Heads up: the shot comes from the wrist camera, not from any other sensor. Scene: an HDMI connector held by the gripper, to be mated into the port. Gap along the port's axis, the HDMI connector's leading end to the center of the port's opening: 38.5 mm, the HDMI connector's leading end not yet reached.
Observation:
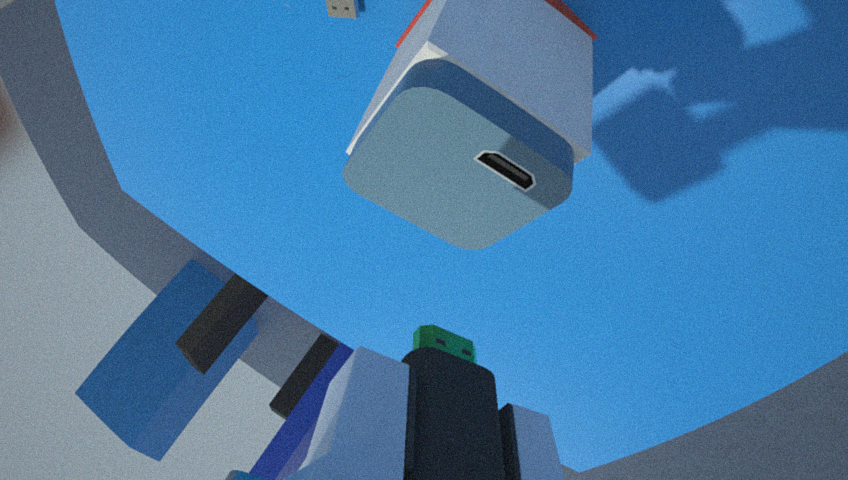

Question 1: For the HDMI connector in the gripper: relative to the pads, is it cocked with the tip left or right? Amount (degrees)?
0°

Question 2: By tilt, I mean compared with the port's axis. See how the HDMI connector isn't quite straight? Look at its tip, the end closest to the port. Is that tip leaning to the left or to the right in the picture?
Left

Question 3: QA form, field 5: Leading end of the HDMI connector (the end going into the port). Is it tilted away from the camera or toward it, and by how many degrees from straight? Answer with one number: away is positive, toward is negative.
23°

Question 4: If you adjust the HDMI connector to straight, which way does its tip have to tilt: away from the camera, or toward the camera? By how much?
Toward the camera, 23 degrees

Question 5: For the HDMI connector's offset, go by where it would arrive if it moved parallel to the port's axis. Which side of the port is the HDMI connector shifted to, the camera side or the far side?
The far side, 12.0 mm.

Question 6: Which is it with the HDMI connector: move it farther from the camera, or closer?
Move it closer to the camera, 12.0 mm.

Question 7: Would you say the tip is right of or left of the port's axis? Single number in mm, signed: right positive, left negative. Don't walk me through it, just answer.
-4.8

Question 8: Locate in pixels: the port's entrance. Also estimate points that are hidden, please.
(508, 169)

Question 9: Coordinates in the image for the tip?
(447, 338)

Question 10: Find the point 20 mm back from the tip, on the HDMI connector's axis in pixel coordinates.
(449, 417)

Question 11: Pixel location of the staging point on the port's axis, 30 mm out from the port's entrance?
(484, 283)
